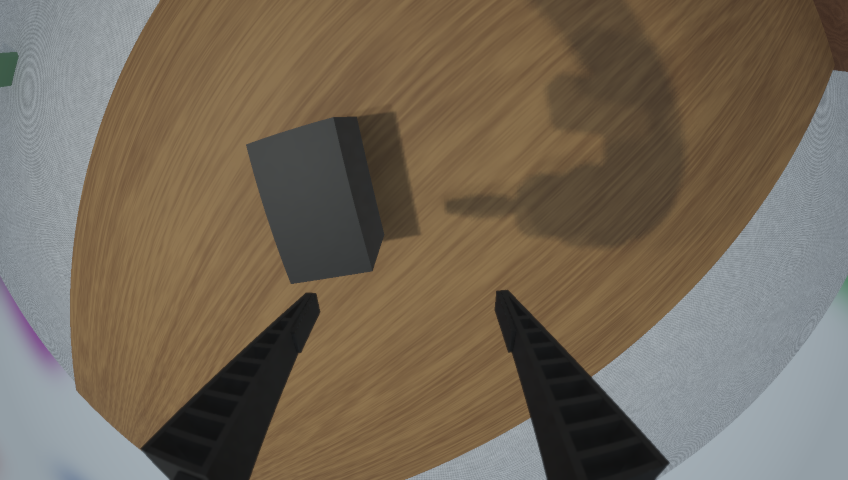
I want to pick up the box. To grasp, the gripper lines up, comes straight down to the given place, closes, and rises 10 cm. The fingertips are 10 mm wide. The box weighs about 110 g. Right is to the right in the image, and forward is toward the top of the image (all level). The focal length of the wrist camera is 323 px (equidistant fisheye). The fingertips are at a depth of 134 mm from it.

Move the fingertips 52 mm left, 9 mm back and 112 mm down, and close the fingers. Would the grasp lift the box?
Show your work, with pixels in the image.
Open fingertips: (300, 232) and (395, 230)
Their height above the table: 32 mm
Way in: a finger hits the box at (281, 257).
Answer: No.

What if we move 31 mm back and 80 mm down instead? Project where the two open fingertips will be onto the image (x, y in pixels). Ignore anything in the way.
(358, 278) and (468, 276)

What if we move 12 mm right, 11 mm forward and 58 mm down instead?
(365, 232) and (496, 229)
